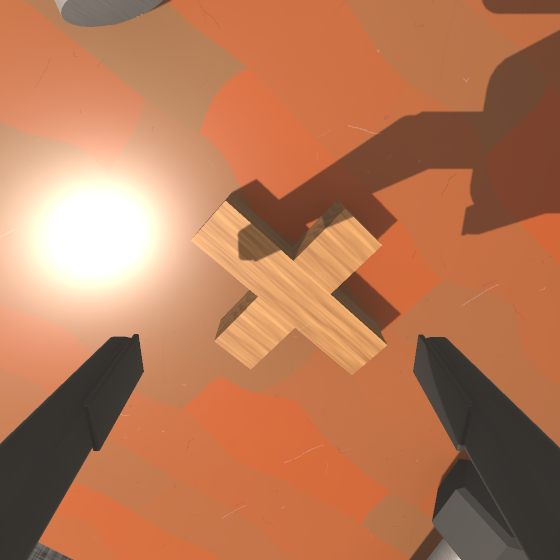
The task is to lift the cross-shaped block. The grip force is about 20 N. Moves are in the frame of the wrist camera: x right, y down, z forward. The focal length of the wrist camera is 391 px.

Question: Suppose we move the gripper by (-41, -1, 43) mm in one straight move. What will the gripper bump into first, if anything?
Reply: Nothing
